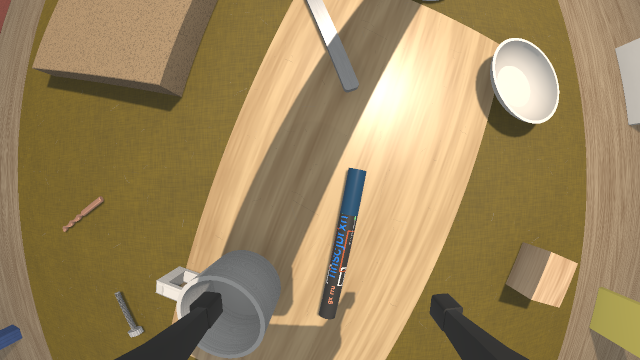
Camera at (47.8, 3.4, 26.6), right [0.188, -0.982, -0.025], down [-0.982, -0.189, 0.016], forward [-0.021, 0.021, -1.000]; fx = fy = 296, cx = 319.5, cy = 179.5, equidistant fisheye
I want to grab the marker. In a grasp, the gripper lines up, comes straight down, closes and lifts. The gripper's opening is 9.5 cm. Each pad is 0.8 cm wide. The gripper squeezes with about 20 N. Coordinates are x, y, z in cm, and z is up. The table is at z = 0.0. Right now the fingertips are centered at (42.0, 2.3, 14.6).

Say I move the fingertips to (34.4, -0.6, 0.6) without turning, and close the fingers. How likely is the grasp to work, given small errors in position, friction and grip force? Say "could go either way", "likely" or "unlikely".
unlikely

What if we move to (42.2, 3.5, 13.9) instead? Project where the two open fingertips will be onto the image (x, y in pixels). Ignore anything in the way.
(204, 286) and (403, 292)

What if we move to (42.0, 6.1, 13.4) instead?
(164, 273) and (349, 285)

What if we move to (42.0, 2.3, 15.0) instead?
(219, 306) and (432, 308)

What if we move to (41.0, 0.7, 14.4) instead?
(253, 327) and (451, 323)

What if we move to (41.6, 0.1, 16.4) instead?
(259, 342) and (484, 331)

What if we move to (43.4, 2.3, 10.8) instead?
(247, 254) and (414, 255)
